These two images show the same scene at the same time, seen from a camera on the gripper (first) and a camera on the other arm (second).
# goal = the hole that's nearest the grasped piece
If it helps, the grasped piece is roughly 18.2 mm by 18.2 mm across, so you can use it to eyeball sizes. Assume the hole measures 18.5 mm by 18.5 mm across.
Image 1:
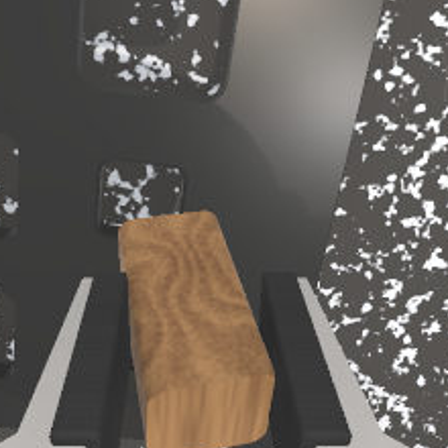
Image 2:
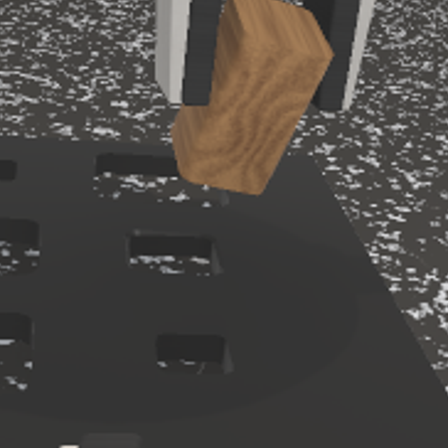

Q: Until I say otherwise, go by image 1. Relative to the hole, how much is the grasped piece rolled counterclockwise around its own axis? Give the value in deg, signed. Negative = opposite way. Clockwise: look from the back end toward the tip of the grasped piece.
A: 6.9
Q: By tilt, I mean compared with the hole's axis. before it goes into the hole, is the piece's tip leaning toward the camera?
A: yes
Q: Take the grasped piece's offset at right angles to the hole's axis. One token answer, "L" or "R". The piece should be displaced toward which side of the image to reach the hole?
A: L
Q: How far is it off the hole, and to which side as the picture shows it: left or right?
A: 6.8 mm to the right
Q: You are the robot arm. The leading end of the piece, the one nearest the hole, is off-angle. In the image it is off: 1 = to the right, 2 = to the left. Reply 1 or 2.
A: 2
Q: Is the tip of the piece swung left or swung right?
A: It's swung left.
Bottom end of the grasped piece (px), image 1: (167, 251)
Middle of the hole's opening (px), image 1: (139, 202)
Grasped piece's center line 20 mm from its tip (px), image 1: (190, 339)
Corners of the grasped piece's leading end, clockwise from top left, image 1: (117, 220), (217, 209), (211, 277), (121, 289)
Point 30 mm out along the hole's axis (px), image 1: (127, 273)
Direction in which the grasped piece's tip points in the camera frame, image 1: [-0.20, -0.59, 0.78]
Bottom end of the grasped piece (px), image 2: (216, 160)
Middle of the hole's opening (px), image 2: (173, 251)
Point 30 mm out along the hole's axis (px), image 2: (187, 116)
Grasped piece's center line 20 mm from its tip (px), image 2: (254, 81)
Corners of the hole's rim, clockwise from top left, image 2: (127, 231), (212, 234), (222, 273), (131, 270)
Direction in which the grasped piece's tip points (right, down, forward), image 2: [-0.42, 0.73, 0.55]
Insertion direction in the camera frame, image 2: [-0.15, 0.90, 0.41]
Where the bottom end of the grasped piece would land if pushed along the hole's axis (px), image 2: (205, 252)
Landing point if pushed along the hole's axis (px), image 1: (169, 205)
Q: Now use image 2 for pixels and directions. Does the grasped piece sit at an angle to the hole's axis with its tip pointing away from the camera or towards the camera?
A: Away
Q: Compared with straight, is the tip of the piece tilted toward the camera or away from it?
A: The tip is tilted 13.1° away from the camera.
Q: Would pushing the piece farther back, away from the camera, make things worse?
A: Yes
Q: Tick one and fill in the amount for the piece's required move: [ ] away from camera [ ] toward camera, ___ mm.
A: Toward camera, 1.3 mm
